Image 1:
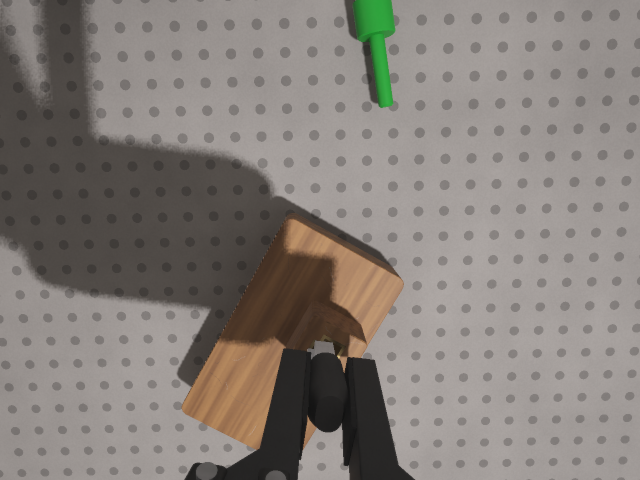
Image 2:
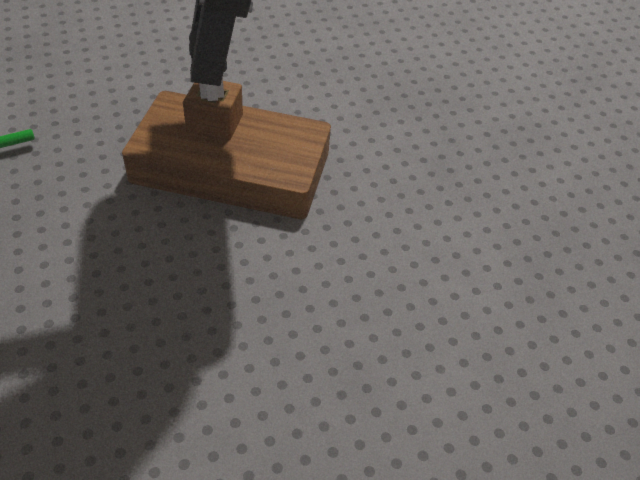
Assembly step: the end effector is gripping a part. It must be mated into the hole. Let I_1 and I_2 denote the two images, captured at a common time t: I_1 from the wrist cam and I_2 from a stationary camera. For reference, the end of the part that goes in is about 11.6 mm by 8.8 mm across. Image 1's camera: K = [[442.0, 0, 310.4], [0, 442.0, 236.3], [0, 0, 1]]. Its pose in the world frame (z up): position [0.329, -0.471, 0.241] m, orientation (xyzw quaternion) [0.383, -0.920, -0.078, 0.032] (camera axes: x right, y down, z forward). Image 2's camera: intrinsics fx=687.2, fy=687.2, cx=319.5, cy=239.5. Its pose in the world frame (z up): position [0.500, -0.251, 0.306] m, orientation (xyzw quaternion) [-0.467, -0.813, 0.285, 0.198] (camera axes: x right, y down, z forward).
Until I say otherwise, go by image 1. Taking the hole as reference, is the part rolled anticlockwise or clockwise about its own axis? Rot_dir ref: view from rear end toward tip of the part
anticlockwise
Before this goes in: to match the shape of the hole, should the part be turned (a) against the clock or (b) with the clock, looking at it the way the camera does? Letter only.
b
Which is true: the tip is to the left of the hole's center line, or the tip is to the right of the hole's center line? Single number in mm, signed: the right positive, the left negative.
-1
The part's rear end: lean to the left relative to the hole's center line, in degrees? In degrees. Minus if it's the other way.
-2
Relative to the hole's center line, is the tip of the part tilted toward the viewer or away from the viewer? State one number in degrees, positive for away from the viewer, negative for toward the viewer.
0
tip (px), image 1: x=321, y=356
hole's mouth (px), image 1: x=325, y=356
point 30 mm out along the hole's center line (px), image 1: x=328, y=399
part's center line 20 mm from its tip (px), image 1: x=325, y=382
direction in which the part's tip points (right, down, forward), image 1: [-0.03, -0.16, 0.99]
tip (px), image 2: x=212, y=94
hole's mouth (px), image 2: x=212, y=93
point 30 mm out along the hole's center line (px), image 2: x=208, y=41
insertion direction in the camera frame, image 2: [-0.06, 0.65, 0.76]
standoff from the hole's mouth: 0 mm
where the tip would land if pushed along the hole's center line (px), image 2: x=212, y=95
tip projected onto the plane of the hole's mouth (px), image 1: x=321, y=355
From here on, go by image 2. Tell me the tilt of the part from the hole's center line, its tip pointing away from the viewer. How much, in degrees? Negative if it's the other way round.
-2
